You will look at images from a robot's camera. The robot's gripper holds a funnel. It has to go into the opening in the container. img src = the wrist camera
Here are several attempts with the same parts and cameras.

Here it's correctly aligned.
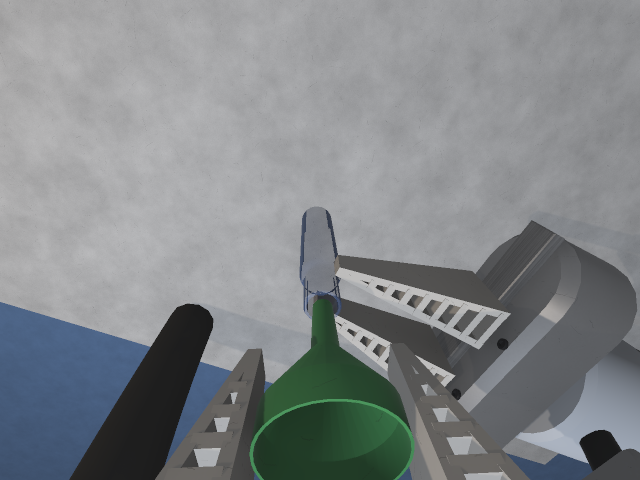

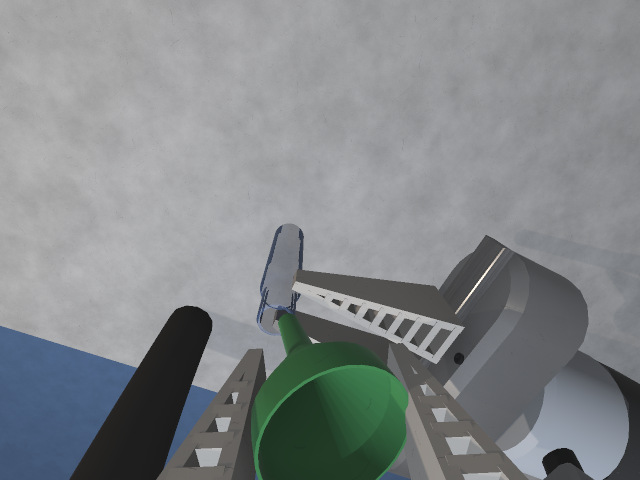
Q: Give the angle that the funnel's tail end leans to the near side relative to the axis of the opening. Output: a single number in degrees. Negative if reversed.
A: 9.3
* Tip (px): (288, 322)

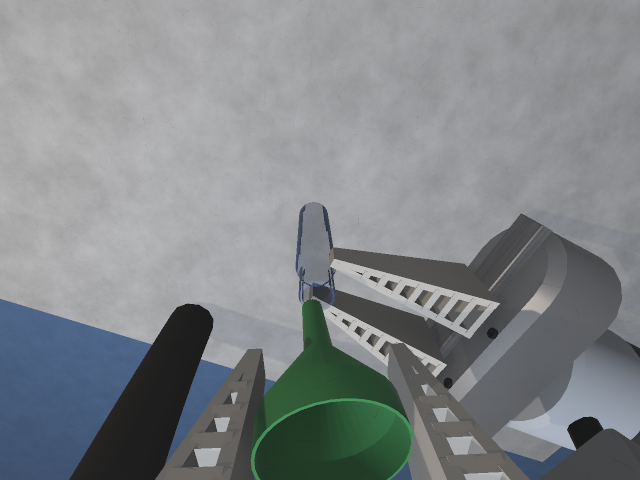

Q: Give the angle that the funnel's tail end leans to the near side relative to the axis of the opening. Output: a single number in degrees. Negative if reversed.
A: -0.3

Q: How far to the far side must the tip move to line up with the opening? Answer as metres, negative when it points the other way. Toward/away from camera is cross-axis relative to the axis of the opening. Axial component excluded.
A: -0.0013
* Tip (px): (311, 307)

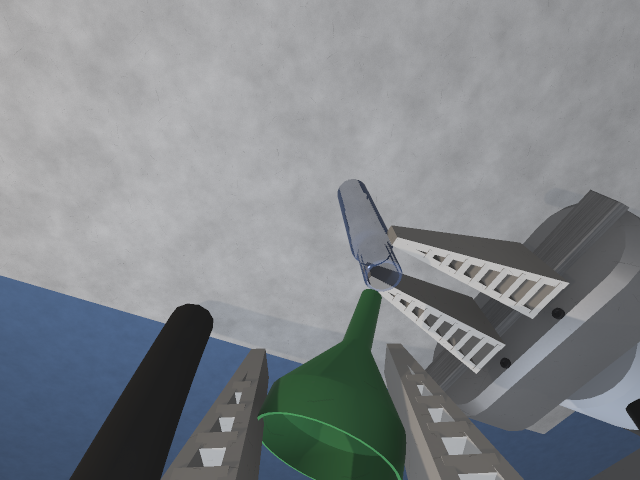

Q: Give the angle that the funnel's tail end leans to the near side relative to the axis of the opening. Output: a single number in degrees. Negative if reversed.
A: -0.7

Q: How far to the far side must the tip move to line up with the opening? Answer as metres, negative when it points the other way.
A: -0.0029
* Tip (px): (371, 296)

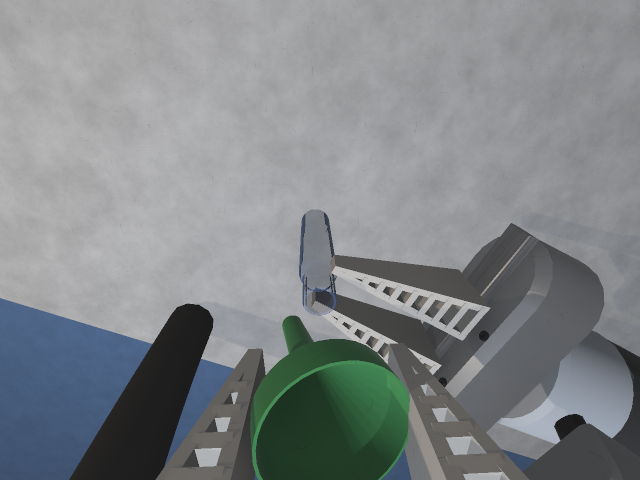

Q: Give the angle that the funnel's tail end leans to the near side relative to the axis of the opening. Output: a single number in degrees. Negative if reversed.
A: 12.9

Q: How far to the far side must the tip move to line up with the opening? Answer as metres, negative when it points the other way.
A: -0.0007
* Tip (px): (291, 324)
